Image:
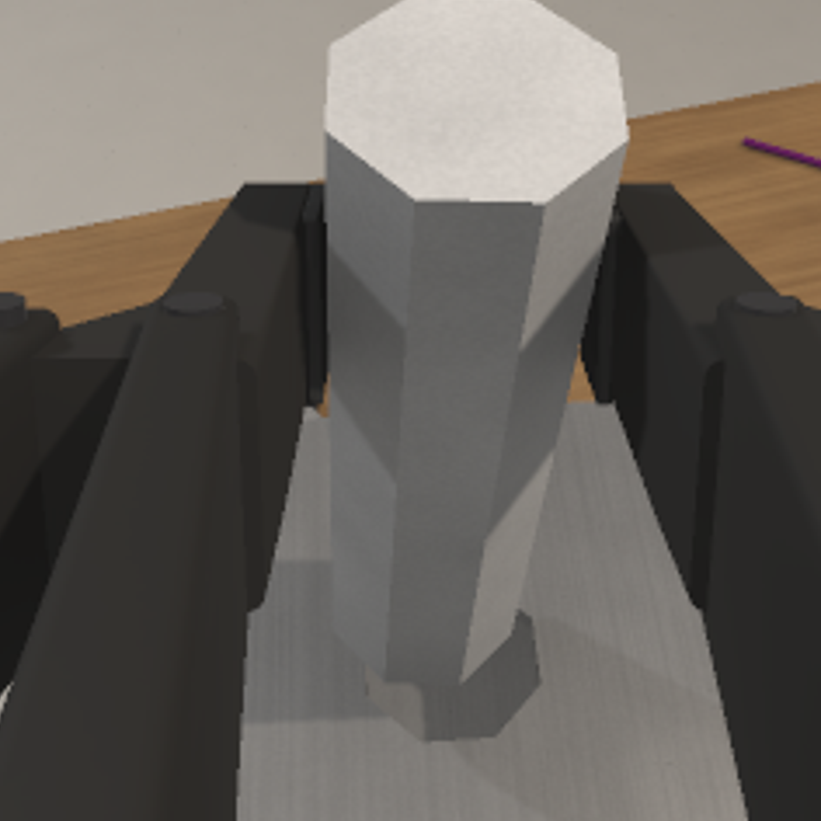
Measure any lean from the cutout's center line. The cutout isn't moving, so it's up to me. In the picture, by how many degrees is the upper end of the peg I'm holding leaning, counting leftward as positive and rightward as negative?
-3°
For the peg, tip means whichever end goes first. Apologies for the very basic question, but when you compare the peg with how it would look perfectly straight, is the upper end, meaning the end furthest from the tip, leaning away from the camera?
No
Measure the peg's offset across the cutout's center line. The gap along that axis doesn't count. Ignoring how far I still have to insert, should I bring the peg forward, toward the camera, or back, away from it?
I should bring it forward.
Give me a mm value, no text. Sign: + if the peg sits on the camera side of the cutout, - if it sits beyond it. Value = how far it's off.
-3.1
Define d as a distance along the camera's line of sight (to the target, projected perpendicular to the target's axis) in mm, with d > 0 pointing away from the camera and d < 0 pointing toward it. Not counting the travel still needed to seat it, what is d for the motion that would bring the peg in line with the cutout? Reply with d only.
-3.1
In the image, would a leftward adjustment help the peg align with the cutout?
No
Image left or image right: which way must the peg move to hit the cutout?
Image right
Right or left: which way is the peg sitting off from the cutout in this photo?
left
